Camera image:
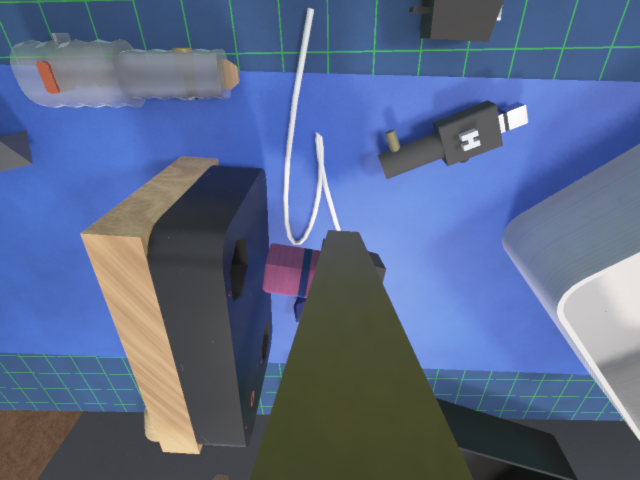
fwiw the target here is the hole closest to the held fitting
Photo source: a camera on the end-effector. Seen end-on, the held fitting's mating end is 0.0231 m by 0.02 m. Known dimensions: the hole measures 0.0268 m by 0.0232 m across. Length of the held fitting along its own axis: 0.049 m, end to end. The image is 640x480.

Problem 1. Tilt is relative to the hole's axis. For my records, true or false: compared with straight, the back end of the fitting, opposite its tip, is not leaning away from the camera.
False
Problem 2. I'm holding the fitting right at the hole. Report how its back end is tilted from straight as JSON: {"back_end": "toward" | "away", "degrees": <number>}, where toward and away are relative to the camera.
{"back_end": "away", "degrees": 5}
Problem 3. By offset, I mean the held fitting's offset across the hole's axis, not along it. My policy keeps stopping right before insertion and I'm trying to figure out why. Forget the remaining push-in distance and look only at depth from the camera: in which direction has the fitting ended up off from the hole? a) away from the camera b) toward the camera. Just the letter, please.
a
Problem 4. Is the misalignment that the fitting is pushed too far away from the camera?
Yes
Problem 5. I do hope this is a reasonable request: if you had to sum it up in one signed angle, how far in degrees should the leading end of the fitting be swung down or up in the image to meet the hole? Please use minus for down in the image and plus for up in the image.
-5°
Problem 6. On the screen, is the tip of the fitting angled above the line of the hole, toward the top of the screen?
Yes
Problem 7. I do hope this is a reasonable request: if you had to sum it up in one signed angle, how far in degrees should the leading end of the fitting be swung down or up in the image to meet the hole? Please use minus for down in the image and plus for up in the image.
-5°
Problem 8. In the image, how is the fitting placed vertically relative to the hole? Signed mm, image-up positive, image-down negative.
+1 mm
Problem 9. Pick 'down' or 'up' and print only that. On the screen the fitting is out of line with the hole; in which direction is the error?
up
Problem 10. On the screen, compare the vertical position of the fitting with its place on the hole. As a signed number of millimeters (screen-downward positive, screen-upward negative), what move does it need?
+1 mm
